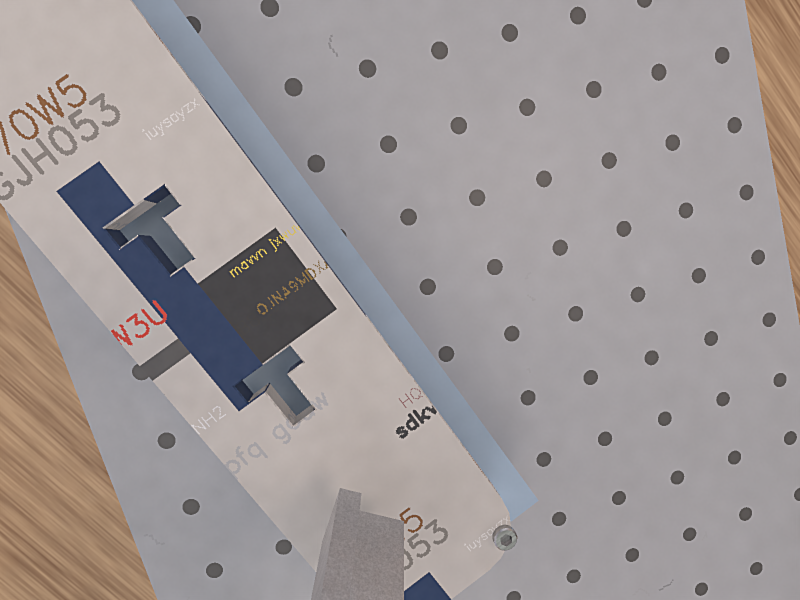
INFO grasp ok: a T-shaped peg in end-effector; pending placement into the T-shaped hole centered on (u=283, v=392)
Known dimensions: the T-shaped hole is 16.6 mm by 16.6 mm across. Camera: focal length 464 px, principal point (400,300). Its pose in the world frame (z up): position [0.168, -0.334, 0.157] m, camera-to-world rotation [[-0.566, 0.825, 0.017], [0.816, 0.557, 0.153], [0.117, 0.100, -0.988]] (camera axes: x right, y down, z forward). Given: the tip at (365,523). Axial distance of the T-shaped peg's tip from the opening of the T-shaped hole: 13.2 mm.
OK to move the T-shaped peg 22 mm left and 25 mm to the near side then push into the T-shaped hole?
No. Swing the T-shaped peg's rear end 5.1 deg right and 16.5 deg to the near side, pivoting on its tip. Turn it 37.9 deg clockwise, as seen from its rear end. Then make that move, and guide it straight in.
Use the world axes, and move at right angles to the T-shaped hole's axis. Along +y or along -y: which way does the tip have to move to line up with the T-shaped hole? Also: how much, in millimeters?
31 mm -y
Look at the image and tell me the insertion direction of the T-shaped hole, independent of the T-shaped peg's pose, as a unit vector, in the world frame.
[0.00, 0.00, -1.00]
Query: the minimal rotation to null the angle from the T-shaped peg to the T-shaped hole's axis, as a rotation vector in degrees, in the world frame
[3, -17, 0]
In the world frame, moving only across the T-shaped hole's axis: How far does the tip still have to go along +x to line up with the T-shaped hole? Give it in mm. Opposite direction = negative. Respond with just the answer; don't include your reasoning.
-11
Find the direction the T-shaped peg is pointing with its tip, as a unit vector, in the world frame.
[-0.29, -0.05, -0.96]
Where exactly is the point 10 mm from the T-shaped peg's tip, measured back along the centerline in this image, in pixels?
(361,562)
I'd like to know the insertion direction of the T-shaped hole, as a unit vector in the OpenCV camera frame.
[-0.12, -0.10, 0.99]
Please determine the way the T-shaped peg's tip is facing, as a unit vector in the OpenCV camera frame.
[0.01, -0.37, 0.93]
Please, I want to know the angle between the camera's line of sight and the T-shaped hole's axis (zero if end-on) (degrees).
18.2
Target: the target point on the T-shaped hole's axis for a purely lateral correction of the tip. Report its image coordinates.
(275,410)
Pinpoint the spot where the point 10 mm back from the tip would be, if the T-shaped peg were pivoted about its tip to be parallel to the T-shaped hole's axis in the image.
(367,550)
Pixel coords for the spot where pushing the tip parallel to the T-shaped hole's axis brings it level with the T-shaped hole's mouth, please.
(363,493)
